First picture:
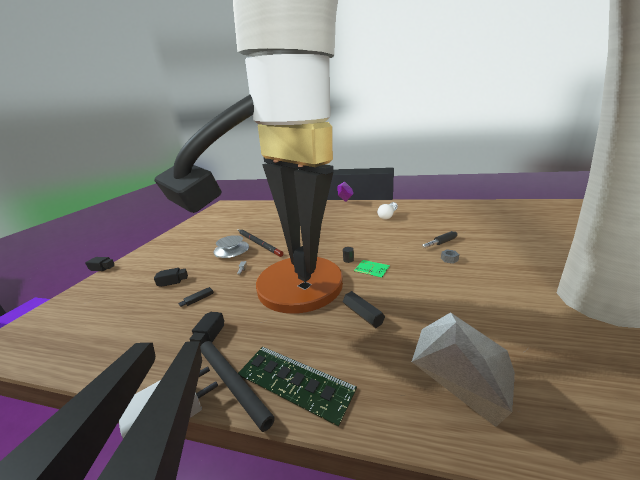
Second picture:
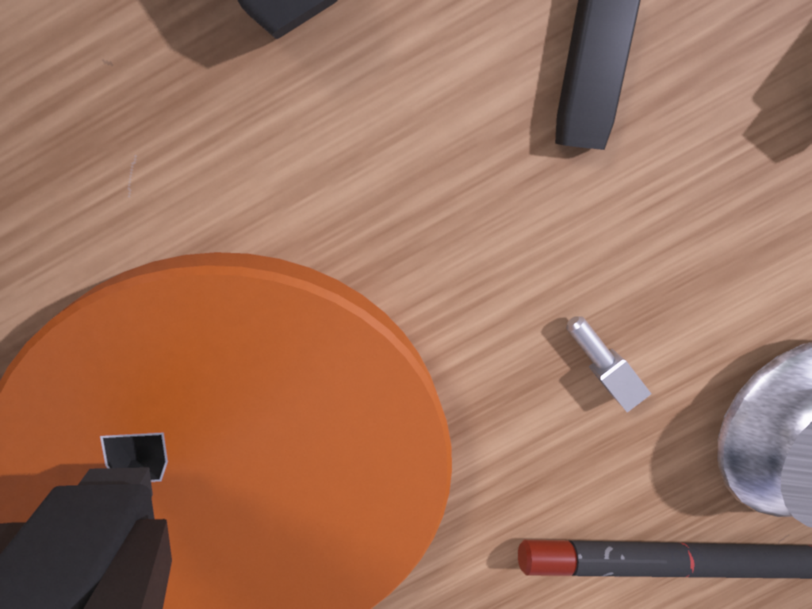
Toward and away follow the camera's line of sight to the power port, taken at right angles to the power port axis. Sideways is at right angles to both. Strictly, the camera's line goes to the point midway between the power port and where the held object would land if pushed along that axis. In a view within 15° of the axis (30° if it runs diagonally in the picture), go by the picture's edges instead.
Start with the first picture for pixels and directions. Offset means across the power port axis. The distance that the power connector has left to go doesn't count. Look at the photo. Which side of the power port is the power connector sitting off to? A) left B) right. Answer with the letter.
B
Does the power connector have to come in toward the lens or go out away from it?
in
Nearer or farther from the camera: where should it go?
nearer
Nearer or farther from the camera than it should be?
farther
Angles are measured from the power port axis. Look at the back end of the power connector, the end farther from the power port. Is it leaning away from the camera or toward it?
Toward it
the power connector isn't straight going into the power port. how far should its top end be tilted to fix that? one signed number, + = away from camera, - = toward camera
+2°
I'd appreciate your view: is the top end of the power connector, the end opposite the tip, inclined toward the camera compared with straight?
Yes
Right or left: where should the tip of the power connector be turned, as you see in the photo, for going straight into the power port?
right
